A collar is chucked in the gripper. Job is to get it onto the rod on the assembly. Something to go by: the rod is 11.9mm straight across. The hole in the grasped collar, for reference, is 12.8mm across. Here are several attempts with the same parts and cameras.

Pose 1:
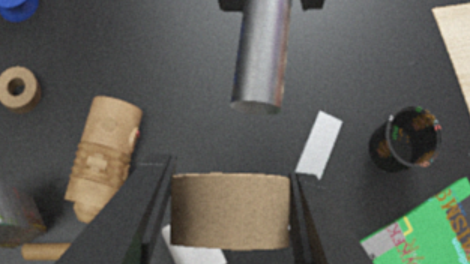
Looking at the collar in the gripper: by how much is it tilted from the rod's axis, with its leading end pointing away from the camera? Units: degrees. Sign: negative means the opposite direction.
-3

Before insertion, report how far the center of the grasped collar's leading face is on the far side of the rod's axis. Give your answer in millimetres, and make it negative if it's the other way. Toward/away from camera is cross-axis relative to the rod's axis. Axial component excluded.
2

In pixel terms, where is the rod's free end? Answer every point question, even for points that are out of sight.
(255, 108)

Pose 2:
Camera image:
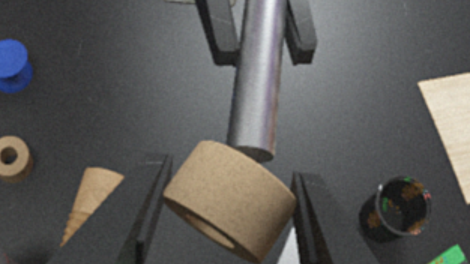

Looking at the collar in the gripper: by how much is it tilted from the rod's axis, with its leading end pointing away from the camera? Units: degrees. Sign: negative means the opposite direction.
-1

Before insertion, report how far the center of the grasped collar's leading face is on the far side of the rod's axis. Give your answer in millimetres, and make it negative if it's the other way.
-4

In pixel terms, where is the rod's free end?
(249, 154)

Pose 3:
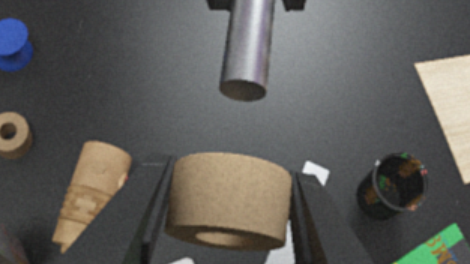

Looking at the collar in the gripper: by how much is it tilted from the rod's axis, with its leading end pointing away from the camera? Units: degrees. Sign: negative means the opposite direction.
0

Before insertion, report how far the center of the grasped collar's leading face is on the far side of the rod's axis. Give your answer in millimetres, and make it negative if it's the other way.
0

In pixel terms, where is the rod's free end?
(242, 90)

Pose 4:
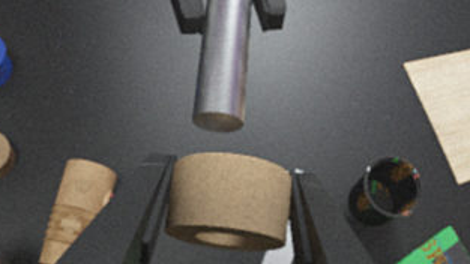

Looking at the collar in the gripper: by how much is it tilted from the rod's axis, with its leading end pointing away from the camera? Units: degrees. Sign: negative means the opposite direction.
0

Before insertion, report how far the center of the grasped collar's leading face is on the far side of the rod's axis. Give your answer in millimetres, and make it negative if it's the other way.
4

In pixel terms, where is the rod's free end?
(217, 122)

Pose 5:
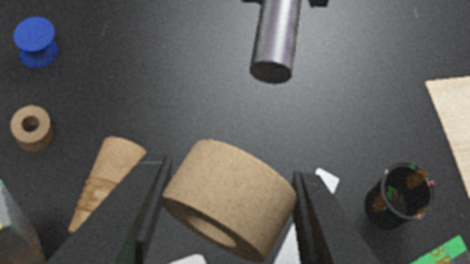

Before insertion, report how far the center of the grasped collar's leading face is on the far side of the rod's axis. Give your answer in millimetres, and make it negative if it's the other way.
-8

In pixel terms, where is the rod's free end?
(270, 72)

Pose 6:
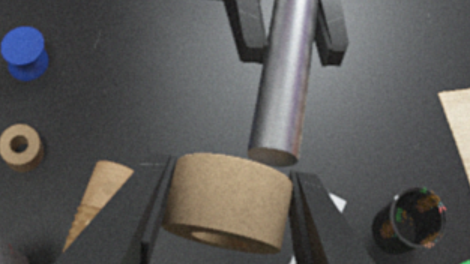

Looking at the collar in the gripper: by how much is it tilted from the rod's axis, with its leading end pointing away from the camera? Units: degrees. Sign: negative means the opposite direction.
-2

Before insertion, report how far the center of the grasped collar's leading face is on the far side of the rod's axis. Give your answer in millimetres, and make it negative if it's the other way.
2

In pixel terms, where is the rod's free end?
(272, 157)
